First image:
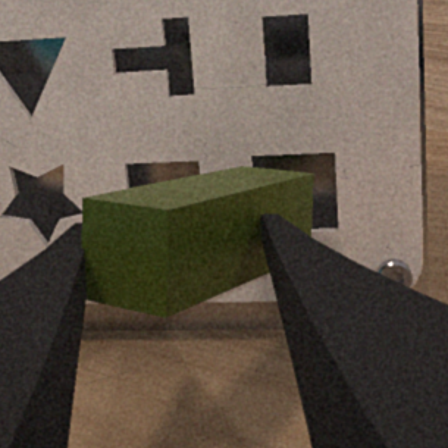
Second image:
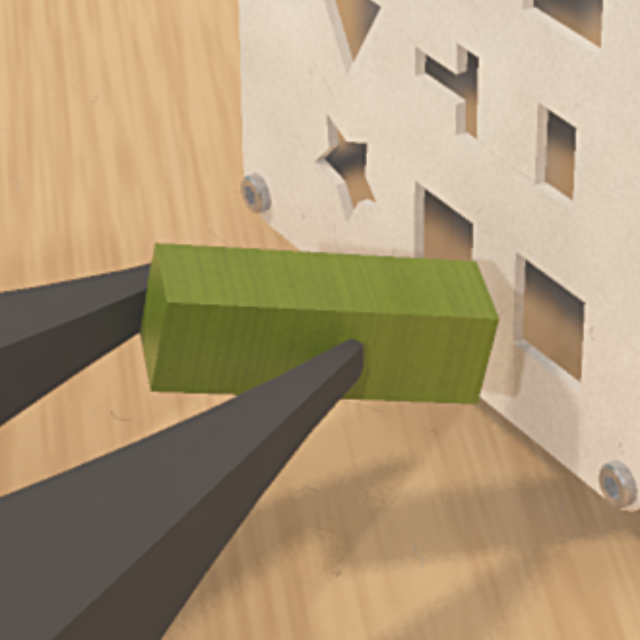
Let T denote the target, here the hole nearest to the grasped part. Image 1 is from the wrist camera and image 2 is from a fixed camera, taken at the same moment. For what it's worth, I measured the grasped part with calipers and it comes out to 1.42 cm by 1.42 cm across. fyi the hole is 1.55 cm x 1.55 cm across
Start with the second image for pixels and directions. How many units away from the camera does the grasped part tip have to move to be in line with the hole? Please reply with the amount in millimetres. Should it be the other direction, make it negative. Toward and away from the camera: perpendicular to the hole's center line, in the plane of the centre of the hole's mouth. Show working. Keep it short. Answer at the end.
The second image: tip at (477, 332), hole at (547, 322)
The first image: tip at (275, 209), hole at (295, 193)
Let g be the gap along the axis, d the offset away from the second image's camera, and s the offset downward in the second image
s ≈ -2.6 mm
In the second image it looks 9.5 mm out along the axis: 0.85 g + 0.53 d = 9.5
In the first image it looks -3.3 mm across the axis (right is positive): -0.67 d + 0.74 s = -3.3
Solving: g = 9.9 mm, d = 2.1 mm
=> -2.1

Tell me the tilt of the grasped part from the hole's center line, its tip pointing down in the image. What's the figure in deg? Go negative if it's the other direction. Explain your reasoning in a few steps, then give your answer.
Tip at (477, 332)
30 mm back along its center line: (265, 322)
If it were straight, that would be at (295, 408)
The difference has a component of 92.3 px up in the image
At about 7.51 px/mm, that's 92.3 / 7.51 = 12.3 mm
Its rear end leans asin(12.3 / 30) = 24° that way, so its tip points down in the image
=> +24

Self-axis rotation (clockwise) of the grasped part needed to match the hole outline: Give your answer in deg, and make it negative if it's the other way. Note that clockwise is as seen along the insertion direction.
-3

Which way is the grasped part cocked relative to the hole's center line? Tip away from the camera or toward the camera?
toward
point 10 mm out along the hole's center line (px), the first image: (294, 212)
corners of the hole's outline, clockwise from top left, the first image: (251, 155), (335, 152), (338, 231), (256, 233)
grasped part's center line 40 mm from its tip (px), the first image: (145, 249)
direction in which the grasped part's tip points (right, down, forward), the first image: [0.54, -0.04, 0.84]
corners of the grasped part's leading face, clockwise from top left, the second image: (476, 261), (499, 319), (477, 404), (455, 344)
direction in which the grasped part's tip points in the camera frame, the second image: [0.95, 0.08, 0.32]
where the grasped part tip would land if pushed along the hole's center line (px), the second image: (533, 308)
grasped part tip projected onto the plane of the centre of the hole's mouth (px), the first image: (277, 191)

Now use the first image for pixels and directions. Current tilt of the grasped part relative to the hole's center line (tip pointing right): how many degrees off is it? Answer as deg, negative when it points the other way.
+25

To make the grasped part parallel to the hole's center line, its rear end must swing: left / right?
right
